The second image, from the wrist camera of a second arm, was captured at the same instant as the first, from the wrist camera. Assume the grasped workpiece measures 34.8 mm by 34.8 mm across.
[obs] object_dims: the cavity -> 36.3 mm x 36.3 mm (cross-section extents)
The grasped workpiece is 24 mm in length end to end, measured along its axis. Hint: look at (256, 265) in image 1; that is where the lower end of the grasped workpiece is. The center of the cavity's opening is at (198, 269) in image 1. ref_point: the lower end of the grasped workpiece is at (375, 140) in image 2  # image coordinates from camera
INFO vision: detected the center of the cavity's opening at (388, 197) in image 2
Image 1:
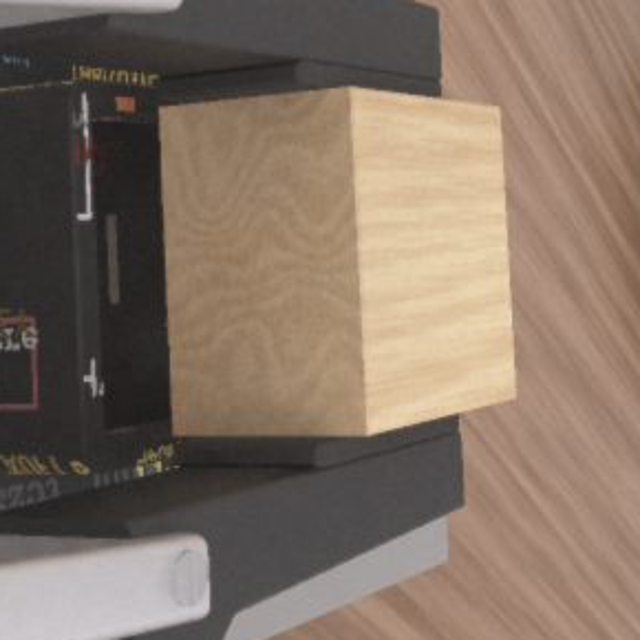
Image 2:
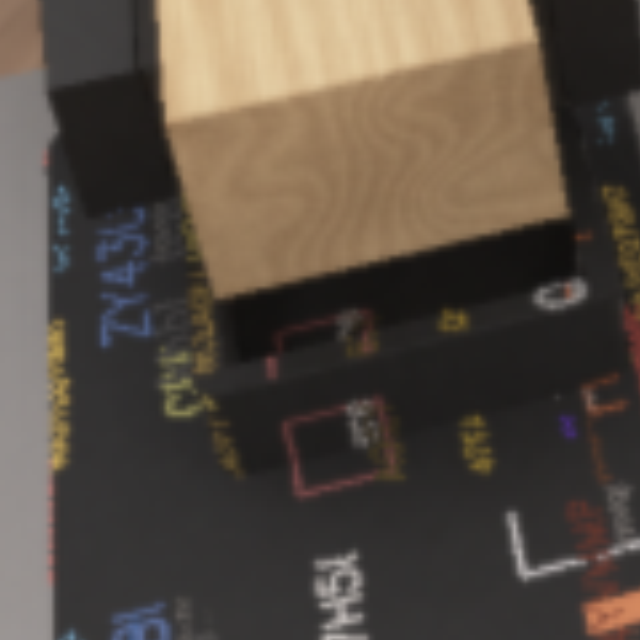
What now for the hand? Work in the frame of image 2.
It's lined up and straight, so slide it straight in.
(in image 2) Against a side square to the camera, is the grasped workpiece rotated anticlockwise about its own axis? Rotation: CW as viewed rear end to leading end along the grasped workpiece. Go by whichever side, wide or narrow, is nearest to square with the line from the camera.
No
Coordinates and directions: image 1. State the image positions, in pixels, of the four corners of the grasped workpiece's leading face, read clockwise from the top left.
(156, 107), (327, 123), (341, 400), (170, 435)
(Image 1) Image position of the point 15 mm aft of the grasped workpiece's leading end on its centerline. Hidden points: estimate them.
(368, 259)
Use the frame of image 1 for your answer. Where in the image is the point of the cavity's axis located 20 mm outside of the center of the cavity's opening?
(343, 261)
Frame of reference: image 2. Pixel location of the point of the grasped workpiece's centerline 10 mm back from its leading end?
(360, 70)
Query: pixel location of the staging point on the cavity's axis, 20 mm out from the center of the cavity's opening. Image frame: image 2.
(357, 59)
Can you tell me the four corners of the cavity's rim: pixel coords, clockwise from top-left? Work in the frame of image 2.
(204, 122), (530, 48), (586, 278), (225, 367)
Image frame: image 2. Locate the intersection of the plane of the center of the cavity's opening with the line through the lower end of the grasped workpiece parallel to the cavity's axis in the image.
(388, 196)
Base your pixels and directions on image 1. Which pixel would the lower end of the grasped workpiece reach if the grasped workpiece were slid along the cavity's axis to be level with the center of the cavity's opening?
(197, 268)
